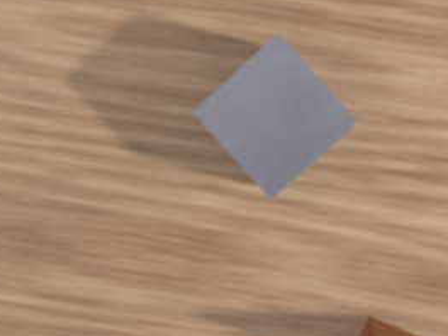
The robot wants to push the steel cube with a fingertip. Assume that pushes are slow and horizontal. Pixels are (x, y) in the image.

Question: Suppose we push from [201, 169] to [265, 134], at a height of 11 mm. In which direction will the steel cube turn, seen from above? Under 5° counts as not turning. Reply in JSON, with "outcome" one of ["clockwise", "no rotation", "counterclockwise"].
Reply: {"outcome": "no rotation"}
